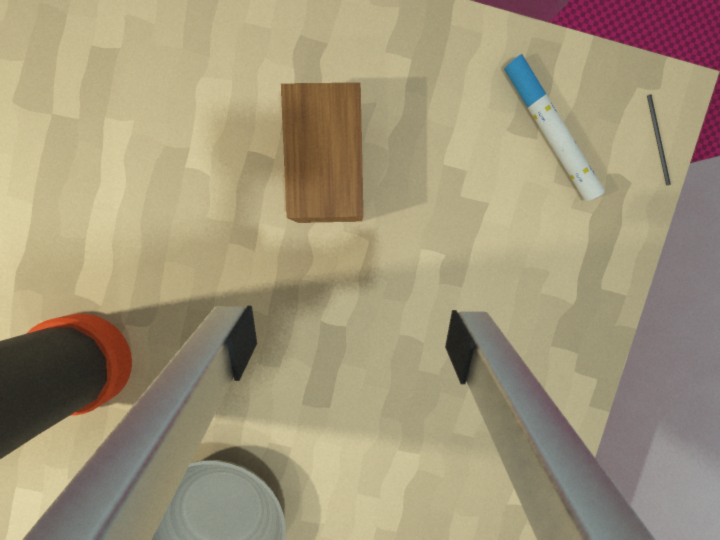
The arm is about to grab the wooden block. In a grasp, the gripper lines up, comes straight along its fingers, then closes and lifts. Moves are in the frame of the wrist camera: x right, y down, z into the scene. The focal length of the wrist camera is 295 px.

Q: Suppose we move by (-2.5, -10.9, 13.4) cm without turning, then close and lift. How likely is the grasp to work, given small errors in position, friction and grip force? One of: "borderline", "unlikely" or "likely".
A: likely

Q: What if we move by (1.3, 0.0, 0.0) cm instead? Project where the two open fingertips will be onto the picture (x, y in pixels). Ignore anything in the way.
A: (293, 324) and (485, 328)

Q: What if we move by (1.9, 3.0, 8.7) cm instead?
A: (332, 346) and (437, 348)
